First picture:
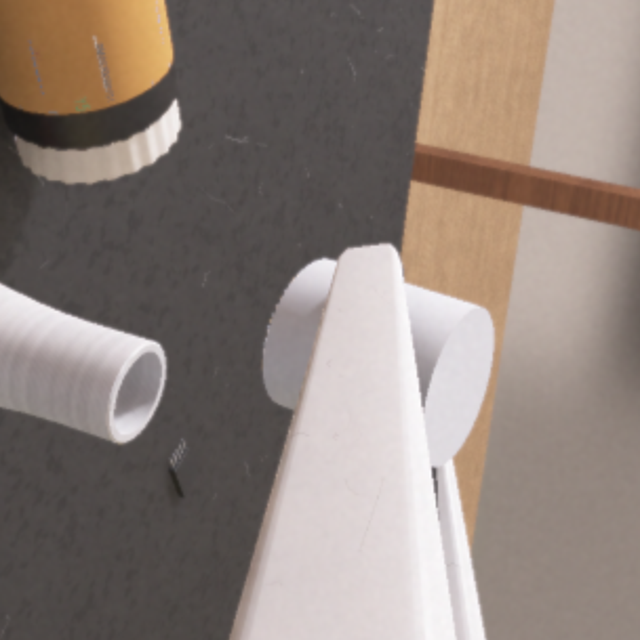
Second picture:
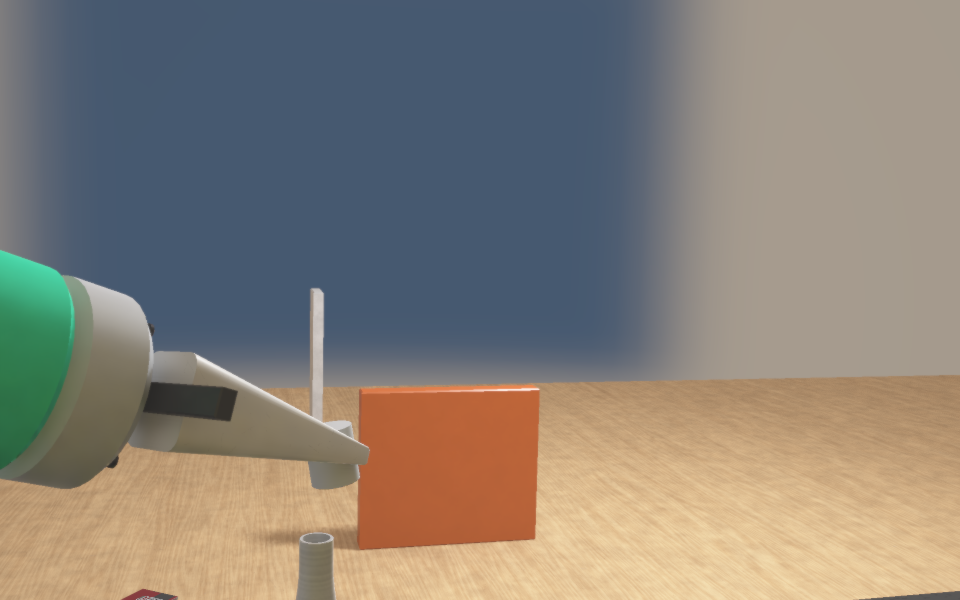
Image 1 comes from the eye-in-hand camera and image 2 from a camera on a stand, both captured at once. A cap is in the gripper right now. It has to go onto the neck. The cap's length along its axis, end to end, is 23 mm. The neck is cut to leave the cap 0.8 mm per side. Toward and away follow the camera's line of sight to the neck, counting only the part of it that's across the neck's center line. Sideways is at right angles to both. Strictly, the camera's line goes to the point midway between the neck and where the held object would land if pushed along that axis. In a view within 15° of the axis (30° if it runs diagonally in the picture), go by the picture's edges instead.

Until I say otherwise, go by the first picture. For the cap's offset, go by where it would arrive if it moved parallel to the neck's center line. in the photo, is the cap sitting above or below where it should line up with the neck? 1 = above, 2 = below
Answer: 1

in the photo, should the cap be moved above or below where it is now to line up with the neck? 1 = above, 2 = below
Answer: 2

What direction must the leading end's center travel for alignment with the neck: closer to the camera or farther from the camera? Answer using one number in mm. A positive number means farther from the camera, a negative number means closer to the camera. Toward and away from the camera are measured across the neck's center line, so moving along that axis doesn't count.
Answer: -2

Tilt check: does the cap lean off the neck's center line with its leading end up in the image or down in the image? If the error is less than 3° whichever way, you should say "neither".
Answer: up

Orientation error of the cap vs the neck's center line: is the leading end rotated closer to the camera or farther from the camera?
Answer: farther

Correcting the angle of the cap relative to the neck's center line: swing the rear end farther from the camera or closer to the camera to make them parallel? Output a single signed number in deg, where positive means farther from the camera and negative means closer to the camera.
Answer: 9

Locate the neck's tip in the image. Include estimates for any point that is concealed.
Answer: [138, 392]

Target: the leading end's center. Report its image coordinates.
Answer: [305, 331]

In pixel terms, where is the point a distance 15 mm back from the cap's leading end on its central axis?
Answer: [403, 365]

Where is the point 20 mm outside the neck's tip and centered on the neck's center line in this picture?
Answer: [272, 435]

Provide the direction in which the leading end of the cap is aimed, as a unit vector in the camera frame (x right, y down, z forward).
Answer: [-0.87, -0.18, 0.47]

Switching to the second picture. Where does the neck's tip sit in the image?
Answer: [316, 538]

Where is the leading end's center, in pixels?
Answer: [335, 481]

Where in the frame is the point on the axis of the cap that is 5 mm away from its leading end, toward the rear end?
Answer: [334, 469]

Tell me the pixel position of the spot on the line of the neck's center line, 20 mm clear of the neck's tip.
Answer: [316, 488]

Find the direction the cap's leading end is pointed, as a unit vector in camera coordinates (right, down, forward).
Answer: [0.14, 0.98, 0.11]

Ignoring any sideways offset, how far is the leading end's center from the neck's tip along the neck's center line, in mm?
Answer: 19 mm

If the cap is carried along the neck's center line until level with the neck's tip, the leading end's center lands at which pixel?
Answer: [335, 527]

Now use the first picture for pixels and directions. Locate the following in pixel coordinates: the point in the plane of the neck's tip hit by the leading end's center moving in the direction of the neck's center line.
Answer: [179, 295]

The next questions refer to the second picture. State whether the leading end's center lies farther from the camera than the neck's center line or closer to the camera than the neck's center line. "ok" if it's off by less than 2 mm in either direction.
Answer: farther

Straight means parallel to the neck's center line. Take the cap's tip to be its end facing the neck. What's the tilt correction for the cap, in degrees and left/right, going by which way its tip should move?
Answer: 9° left

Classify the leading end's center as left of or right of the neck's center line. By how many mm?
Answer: 8 mm right

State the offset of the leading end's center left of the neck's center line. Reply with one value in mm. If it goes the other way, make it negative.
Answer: -8
